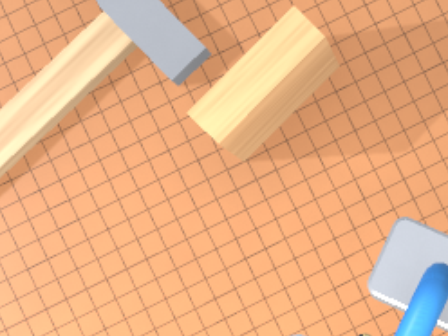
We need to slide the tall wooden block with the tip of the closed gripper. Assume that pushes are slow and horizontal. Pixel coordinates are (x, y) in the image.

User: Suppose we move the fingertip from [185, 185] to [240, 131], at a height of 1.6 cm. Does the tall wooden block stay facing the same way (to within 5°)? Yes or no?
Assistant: Yes
